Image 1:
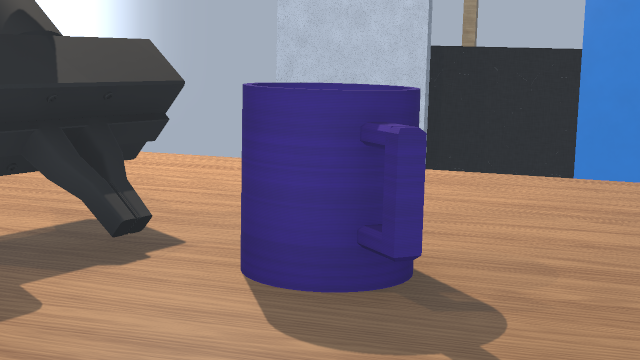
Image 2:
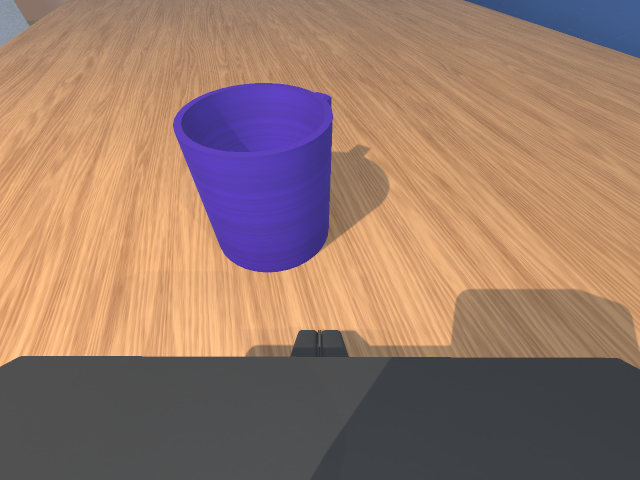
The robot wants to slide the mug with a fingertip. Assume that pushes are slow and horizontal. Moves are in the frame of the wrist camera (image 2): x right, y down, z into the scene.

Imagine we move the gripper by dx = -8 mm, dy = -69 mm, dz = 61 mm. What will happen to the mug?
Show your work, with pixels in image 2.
The push goes from [319, 342] to [307, 207].
In image 2, it goes mostly up.
The center of mass is at [273, 183]. Projected to the push's height, it's at [277, 208].
The push's line passes right of the center of mass.
Pushing up, right of the center of mass, turns it counterclockwise.
Answer: It slides, and turns counterclockwise by about 20° (seen from above).

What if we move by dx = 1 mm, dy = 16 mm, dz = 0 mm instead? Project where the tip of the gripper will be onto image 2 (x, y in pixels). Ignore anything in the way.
[321, 377]
